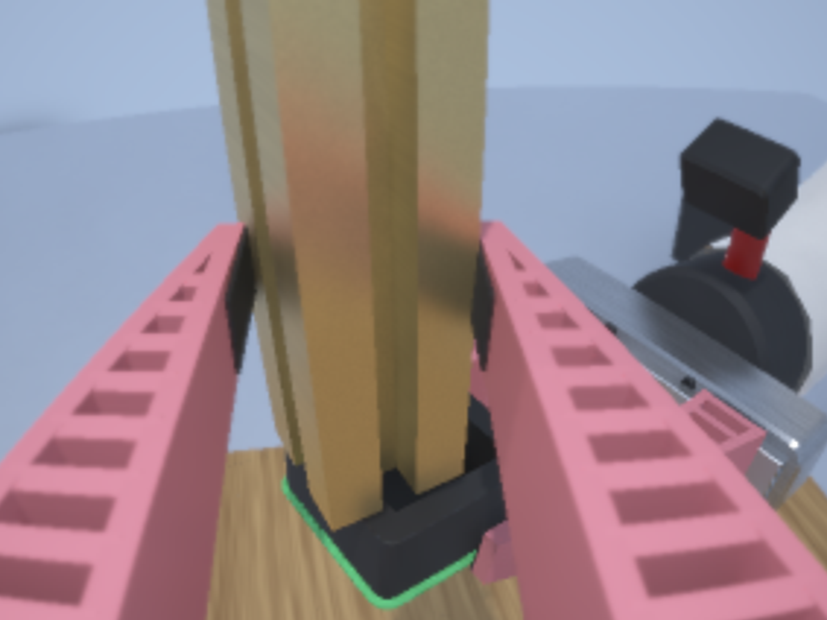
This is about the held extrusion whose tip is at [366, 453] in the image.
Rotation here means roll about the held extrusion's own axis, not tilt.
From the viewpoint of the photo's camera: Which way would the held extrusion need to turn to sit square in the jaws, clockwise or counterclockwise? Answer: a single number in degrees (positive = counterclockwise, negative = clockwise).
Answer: -26
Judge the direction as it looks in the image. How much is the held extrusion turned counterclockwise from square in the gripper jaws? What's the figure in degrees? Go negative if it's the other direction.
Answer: 26
